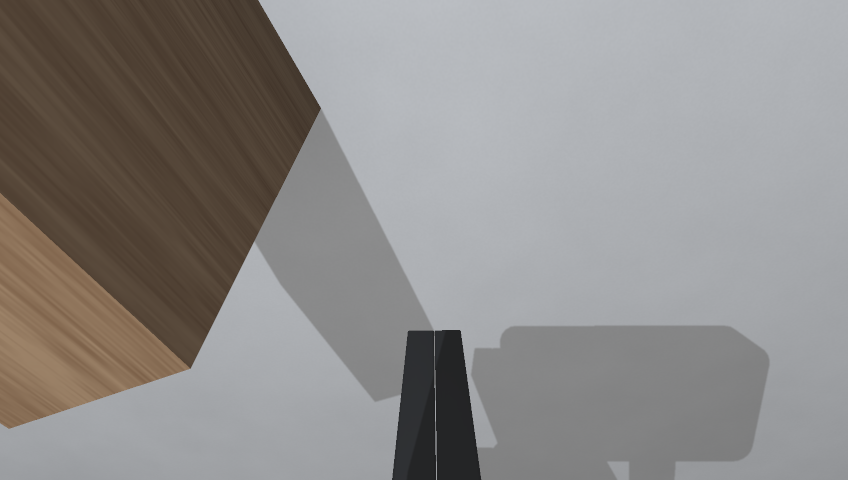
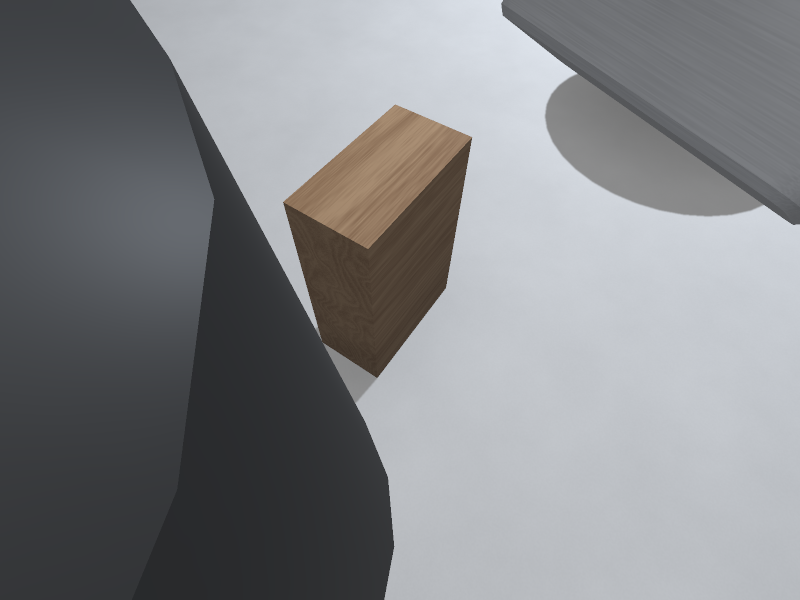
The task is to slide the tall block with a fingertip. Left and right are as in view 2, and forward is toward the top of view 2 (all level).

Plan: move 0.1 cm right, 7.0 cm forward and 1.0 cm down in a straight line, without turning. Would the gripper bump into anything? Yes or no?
Yes
